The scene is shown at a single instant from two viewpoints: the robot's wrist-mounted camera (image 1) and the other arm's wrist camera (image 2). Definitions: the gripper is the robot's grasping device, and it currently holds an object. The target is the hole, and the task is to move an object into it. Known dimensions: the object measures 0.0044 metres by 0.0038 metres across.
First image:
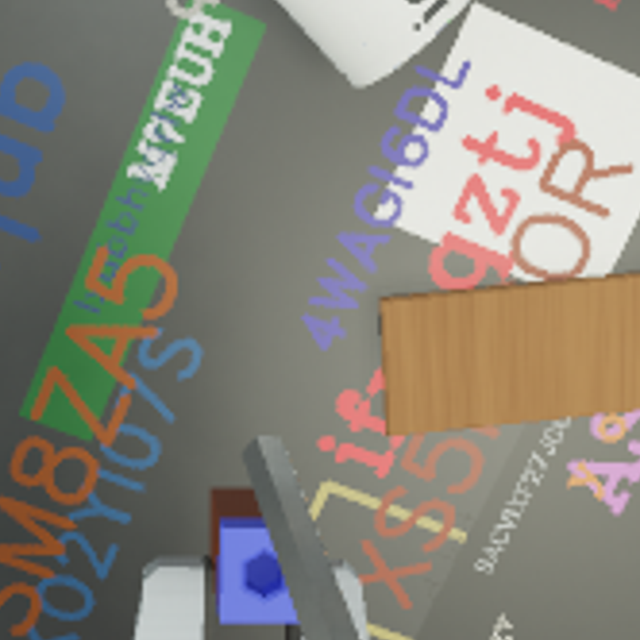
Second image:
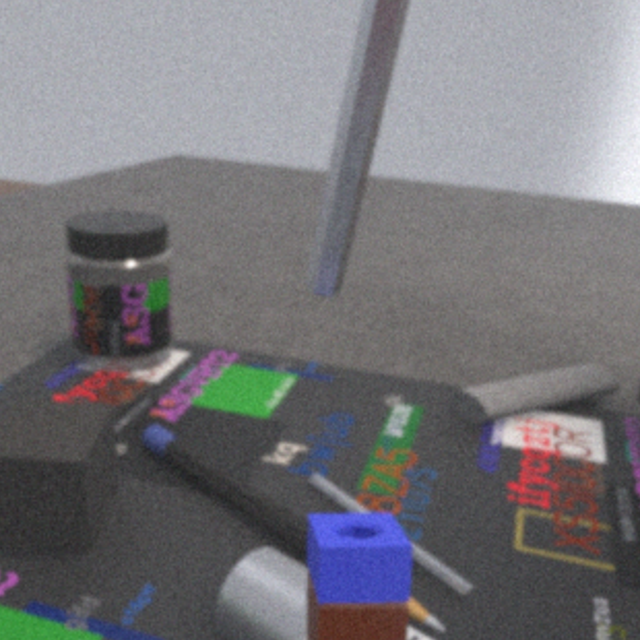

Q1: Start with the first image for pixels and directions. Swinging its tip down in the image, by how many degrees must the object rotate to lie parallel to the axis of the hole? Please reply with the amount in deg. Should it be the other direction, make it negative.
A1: 24

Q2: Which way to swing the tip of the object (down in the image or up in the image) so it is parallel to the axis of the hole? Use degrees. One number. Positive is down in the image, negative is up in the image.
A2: 24

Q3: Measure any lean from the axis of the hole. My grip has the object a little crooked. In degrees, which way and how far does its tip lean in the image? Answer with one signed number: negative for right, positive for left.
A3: 7°

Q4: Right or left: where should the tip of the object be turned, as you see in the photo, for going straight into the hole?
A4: right

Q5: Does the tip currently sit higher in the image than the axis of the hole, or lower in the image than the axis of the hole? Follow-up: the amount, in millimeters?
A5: 16.2 mm higher

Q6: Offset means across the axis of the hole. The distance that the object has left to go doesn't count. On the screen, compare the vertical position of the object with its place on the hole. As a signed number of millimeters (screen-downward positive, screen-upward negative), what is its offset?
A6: -16.2 mm

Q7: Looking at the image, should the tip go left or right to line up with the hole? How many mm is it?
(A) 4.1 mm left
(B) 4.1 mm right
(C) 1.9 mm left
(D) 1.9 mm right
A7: D
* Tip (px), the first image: [264, 453]
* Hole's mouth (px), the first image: [264, 575]
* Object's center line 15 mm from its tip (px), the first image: [298, 546]
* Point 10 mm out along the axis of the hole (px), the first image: [272, 595]
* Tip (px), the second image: [322, 289]
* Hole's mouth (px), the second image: [357, 529]
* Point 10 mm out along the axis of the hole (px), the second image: [360, 440]
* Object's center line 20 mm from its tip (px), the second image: [360, 116]
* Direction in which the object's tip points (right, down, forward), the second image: [-0.12, 0.77, 0.63]
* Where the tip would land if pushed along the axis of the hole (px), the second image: [318, 485]
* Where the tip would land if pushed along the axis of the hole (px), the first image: [247, 427]

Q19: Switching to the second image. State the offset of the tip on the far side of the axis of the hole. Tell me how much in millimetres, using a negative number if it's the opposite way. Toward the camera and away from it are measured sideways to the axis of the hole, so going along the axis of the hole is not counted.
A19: 15.6
